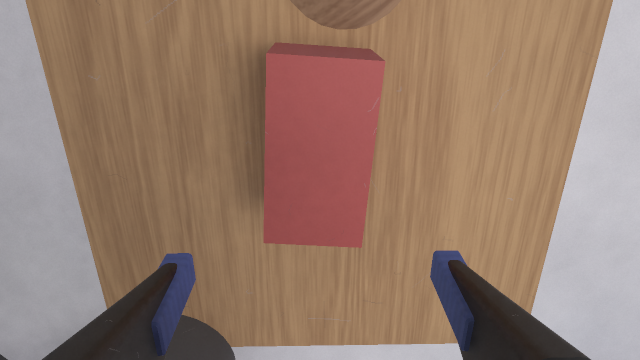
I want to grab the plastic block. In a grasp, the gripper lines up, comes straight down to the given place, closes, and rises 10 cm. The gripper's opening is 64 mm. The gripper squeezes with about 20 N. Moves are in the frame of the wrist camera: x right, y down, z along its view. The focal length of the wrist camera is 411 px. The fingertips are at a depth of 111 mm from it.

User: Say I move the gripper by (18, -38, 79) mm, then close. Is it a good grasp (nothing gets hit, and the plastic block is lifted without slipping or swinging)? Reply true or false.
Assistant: false
